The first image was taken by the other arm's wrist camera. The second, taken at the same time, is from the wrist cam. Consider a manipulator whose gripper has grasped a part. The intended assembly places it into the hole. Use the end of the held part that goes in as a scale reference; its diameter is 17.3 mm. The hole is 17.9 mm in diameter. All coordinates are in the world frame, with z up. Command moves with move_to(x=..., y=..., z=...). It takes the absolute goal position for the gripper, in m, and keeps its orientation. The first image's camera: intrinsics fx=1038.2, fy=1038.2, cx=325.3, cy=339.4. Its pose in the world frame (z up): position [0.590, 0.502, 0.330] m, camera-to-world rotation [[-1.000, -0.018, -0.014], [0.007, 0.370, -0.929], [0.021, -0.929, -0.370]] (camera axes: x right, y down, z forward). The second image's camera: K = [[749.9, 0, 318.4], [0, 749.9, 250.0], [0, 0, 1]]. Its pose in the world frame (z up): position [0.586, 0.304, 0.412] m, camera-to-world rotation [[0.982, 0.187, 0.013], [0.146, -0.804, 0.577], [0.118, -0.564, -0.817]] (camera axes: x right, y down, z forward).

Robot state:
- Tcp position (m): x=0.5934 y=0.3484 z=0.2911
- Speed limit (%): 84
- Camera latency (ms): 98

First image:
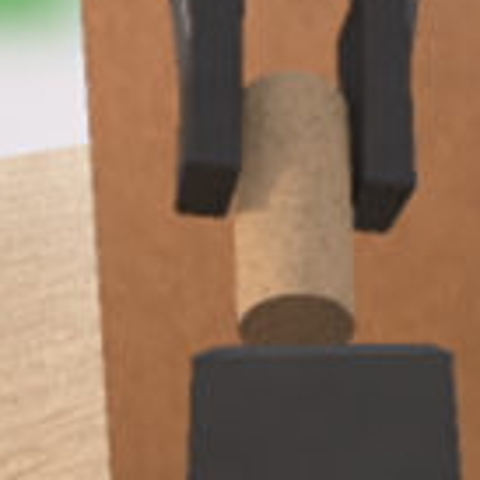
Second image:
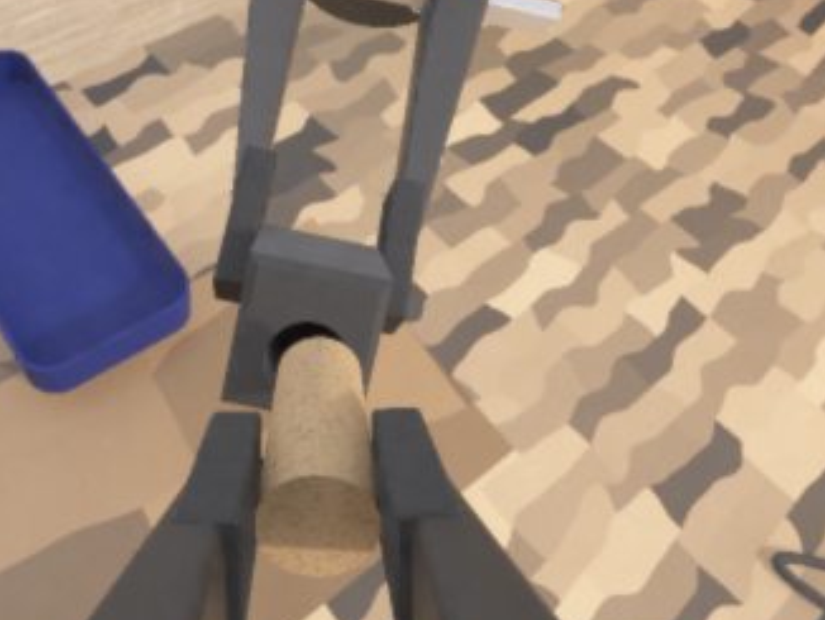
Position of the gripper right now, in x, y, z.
x=0.5934 y=0.3484 z=0.2911
